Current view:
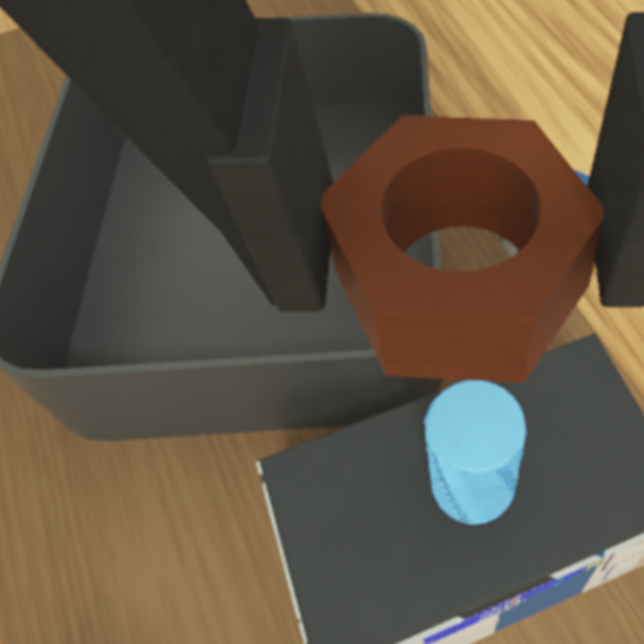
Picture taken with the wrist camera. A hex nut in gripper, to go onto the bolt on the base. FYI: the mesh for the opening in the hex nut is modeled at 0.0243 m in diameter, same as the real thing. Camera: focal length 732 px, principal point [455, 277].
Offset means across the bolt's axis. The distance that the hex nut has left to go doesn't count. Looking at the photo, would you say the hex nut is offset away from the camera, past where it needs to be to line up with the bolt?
Yes
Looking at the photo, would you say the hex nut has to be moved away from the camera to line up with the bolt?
No
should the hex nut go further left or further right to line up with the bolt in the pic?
further right
